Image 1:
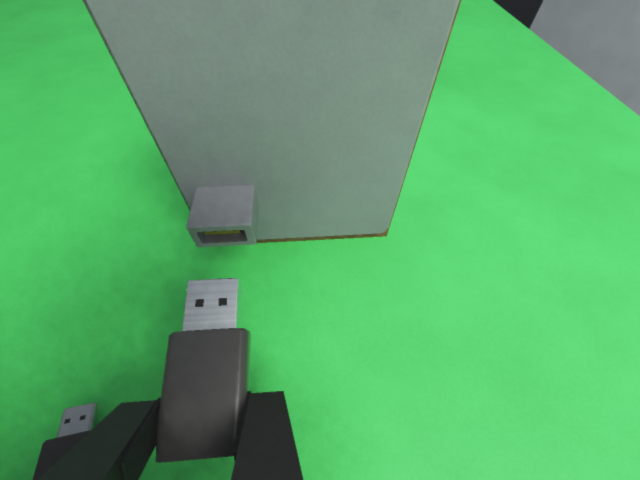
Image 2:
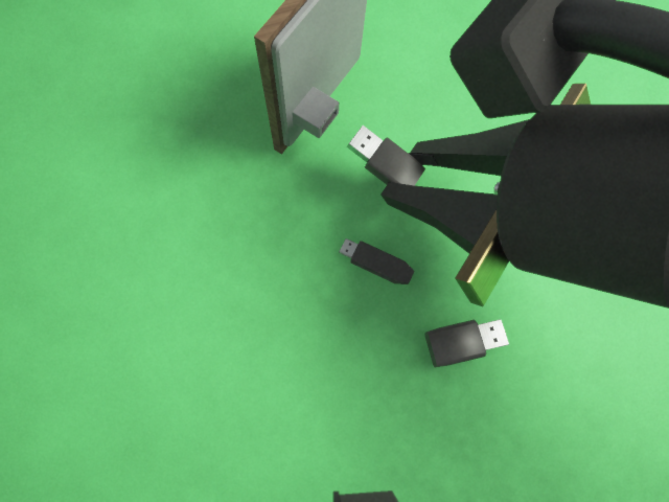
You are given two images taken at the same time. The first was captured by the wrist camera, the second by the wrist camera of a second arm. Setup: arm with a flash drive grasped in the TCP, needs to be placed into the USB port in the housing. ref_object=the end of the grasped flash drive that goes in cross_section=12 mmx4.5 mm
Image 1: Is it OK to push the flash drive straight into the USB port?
Not yet. Swing the flash drive's rear end 4° left and 13° towards the camera, pivoting on its tip. Then push it straight in.
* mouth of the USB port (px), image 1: [222, 236]
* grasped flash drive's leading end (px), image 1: [215, 281]
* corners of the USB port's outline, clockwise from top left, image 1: [196, 232], [244, 229], [247, 241], [202, 243]
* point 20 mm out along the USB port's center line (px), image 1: [212, 304]
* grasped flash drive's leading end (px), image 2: [354, 135]
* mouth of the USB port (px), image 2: [329, 120]
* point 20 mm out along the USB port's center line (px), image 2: [365, 142]
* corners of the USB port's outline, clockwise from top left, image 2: [337, 107], [336, 114], [321, 133], [321, 127]
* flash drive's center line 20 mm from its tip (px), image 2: [388, 162]
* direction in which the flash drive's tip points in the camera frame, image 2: [-0.80, -0.59, -0.10]
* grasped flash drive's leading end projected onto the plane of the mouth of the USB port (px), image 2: [329, 120]
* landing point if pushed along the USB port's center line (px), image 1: [222, 236]

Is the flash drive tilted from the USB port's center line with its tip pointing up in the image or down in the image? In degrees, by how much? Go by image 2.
6° up

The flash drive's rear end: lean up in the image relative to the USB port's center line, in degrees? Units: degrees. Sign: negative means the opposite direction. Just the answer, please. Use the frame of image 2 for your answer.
-6
